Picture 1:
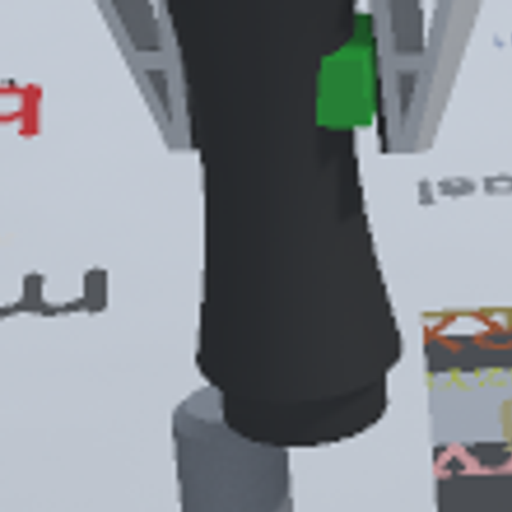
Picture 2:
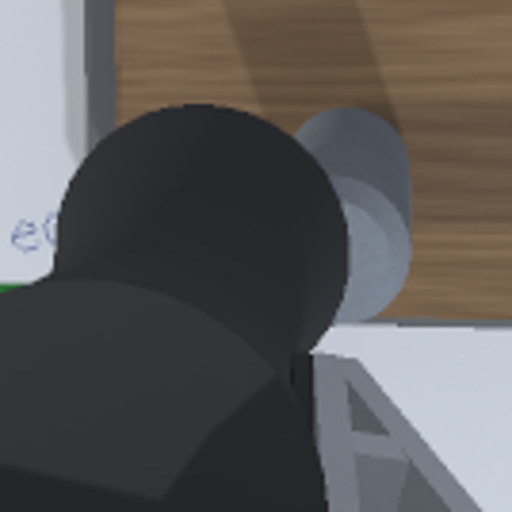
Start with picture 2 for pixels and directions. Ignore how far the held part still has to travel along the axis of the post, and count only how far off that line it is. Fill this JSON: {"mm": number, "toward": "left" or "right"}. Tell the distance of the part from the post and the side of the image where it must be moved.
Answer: {"mm": 12.0, "toward": "right"}
